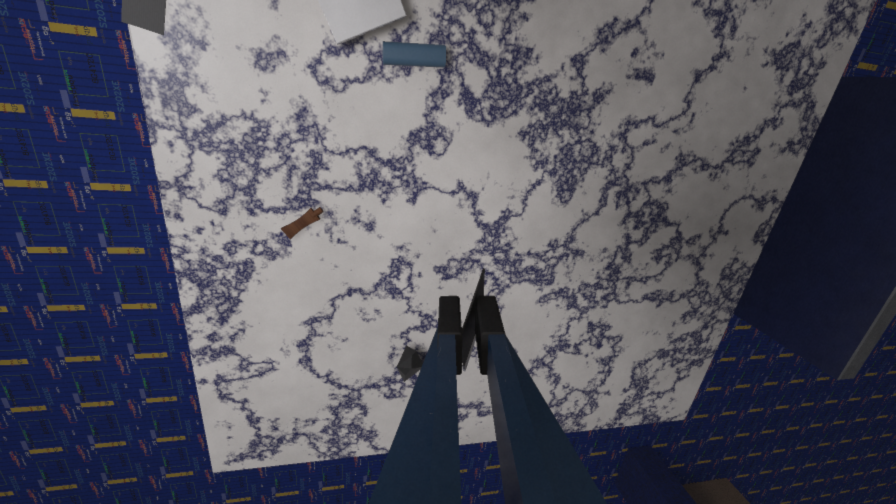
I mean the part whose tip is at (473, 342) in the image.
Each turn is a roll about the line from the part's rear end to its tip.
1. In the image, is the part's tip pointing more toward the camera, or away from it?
Away

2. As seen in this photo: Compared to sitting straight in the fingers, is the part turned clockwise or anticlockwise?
Clockwise

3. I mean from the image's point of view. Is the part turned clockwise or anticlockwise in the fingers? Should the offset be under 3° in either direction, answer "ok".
Clockwise

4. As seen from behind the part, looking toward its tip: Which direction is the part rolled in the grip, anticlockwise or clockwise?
Clockwise
